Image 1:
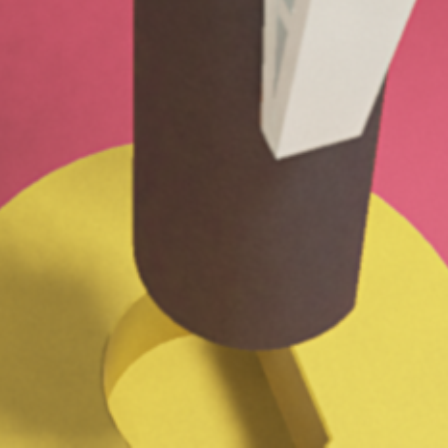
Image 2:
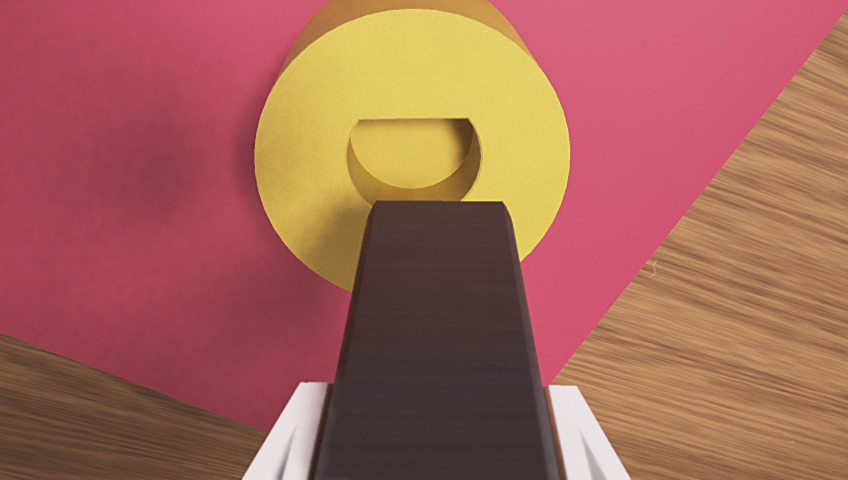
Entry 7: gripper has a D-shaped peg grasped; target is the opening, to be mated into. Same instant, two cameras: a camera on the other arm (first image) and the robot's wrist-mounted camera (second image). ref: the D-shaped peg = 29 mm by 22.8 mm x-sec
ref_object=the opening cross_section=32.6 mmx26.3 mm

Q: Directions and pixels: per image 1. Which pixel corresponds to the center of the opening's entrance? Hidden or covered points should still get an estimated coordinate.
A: (224, 374)
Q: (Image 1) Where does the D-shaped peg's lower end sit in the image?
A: (252, 250)
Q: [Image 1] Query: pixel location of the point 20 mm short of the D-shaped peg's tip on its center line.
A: (259, 152)
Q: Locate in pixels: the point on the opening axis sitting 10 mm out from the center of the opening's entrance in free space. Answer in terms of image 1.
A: (228, 339)
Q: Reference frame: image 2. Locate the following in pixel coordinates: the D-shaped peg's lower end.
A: (439, 236)
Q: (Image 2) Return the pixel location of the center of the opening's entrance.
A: (413, 159)
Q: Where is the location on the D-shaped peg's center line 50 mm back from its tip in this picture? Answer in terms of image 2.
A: (437, 408)
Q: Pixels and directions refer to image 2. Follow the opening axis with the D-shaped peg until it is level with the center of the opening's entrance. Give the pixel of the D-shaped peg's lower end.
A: (429, 159)
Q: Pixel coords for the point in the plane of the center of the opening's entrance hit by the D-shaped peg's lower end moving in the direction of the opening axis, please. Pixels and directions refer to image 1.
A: (233, 399)
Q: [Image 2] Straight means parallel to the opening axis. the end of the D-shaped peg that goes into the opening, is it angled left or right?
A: right
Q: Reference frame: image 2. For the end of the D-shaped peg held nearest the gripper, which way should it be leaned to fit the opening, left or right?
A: right
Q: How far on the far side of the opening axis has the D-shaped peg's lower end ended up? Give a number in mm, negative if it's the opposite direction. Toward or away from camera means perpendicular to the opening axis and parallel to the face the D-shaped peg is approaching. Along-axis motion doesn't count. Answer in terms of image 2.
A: 0
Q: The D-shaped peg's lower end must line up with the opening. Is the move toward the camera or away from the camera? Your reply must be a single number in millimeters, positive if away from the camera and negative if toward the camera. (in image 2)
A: 0
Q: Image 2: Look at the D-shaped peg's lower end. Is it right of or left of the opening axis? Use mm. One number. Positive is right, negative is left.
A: 4
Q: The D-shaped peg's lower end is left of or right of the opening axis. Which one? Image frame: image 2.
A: Right
